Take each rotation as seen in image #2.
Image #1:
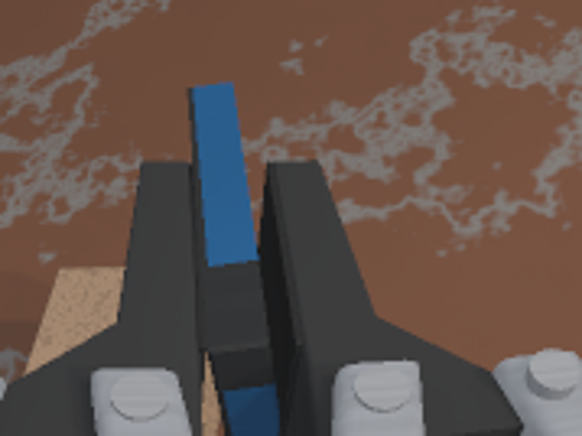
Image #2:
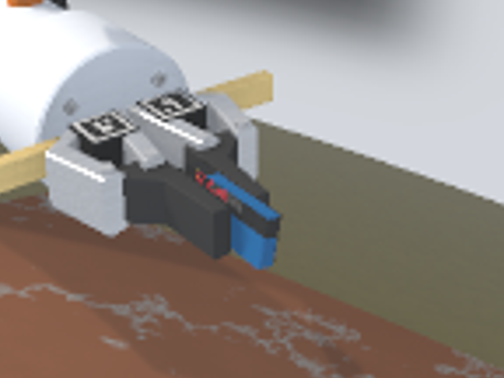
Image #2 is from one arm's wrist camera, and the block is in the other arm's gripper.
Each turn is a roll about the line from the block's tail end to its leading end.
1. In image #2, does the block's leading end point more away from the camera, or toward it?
Toward
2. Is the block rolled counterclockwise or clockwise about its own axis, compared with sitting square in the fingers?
Clockwise
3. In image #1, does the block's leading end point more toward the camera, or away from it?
Away
